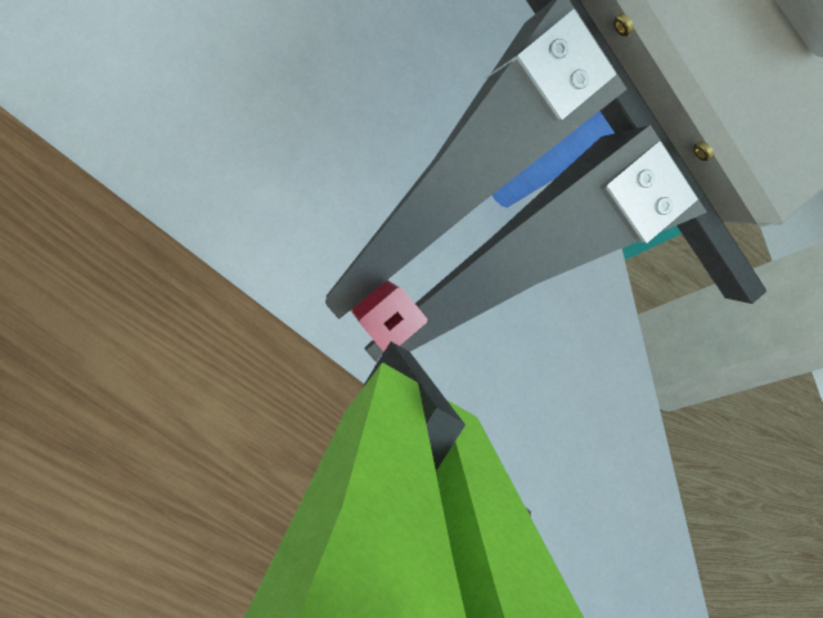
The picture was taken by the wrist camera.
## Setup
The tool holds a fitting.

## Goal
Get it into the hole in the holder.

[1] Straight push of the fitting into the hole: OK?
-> Not yet. Roll the fitting 19° clockwise, as seen from its tail end. Shift the fitting 5 mm to the right and 5 mm toward the top of the picture. Then push it straight in.
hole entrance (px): (393, 321)
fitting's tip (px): (382, 360)
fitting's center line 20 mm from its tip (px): (400, 392)
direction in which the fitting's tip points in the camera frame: [-0.18, -0.17, 0.97]
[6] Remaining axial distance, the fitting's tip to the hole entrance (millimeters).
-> Can't tell exactly from nearly end-on: about 15 to 29 mm. A look from the side would settle it.
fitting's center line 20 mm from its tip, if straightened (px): (402, 388)
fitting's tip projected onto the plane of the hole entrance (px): (370, 343)
